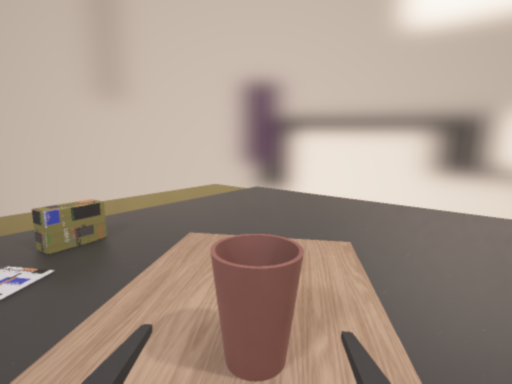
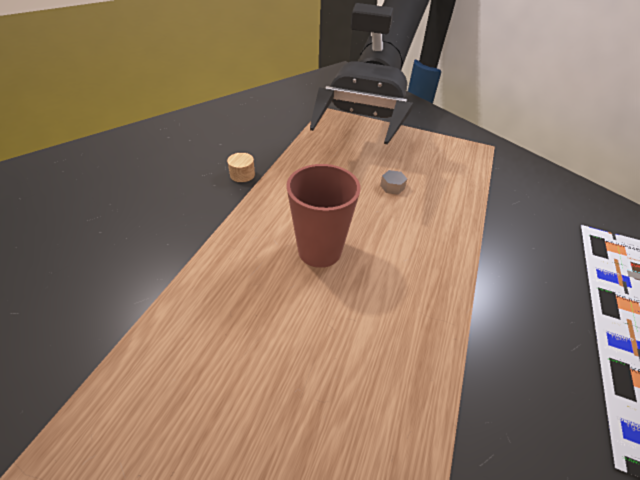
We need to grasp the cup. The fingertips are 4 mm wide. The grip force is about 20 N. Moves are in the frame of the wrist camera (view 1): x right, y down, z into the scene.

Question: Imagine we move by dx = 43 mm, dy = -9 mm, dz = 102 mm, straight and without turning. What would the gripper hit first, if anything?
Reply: The cup

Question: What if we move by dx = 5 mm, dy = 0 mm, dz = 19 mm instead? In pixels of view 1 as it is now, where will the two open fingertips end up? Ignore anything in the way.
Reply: (175, 311) and (341, 316)
